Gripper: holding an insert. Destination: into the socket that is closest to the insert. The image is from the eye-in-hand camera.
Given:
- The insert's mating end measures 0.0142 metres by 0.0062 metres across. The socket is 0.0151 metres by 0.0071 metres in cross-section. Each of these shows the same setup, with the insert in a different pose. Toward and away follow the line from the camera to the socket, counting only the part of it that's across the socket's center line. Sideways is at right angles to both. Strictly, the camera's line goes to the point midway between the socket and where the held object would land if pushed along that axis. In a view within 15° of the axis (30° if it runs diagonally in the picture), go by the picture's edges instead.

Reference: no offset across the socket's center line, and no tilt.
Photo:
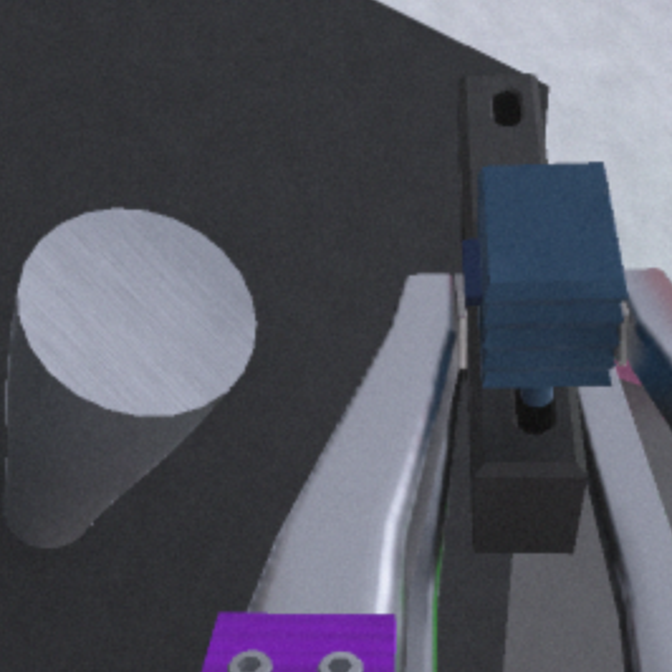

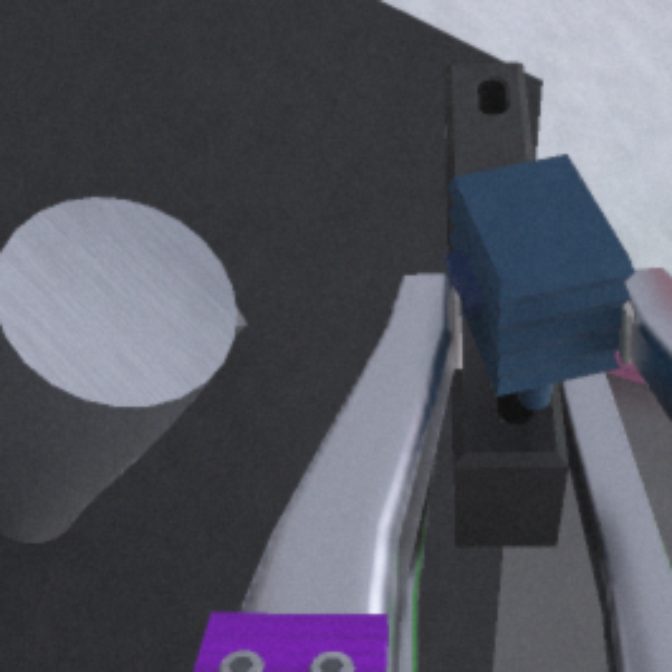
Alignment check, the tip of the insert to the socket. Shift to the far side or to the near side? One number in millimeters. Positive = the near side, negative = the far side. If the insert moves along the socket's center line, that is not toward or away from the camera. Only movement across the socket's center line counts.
-1
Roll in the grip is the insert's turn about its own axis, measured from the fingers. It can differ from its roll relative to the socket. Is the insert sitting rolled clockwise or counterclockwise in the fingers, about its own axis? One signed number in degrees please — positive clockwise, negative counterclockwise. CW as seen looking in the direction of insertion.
-14
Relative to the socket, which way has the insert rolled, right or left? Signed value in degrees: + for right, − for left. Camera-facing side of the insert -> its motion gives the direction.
14
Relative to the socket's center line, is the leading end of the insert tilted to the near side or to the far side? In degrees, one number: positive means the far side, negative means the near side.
-3
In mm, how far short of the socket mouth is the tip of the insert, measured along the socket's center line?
3 mm

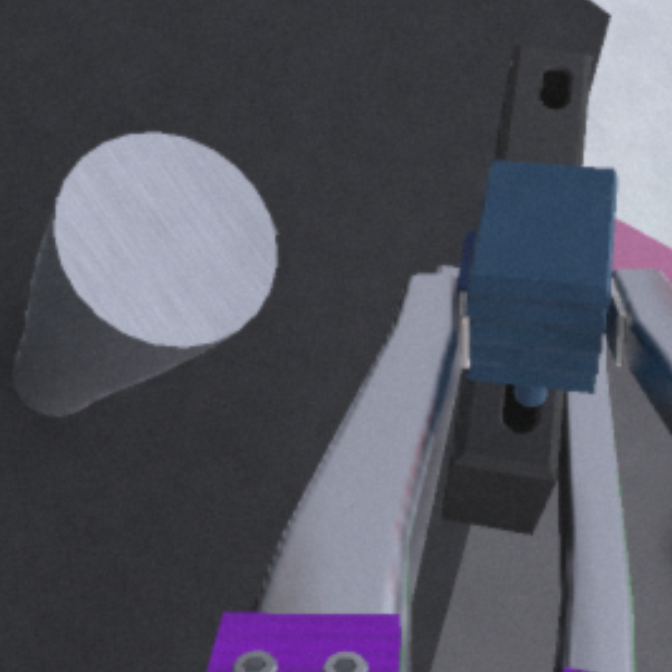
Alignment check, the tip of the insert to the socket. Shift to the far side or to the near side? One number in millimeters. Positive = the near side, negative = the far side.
-5
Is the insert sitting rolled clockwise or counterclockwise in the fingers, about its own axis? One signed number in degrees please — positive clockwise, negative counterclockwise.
10
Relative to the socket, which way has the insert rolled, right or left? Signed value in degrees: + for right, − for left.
-1
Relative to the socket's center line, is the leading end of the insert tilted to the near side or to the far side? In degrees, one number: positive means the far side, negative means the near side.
-6
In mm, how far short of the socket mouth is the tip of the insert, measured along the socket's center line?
19 mm

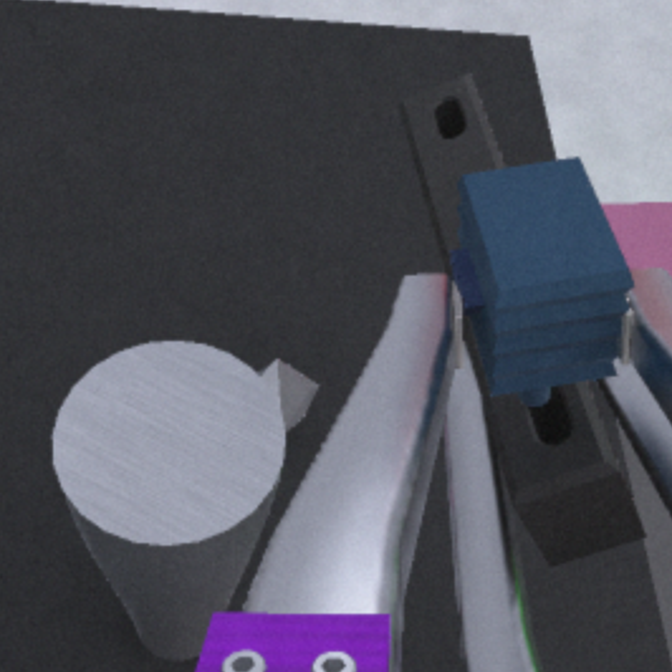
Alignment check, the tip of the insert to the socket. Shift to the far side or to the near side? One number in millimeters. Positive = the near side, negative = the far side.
3
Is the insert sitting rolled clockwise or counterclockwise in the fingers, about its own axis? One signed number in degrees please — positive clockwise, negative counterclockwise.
-10
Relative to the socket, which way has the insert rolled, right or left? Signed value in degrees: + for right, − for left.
-1
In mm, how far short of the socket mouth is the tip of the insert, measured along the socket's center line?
9 mm
